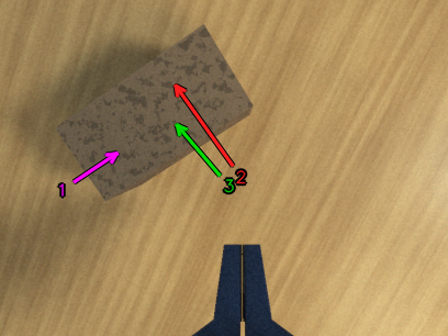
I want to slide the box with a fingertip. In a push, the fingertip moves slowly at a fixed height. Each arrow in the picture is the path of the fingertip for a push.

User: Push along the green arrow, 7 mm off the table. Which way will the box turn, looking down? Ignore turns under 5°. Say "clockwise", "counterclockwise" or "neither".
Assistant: neither
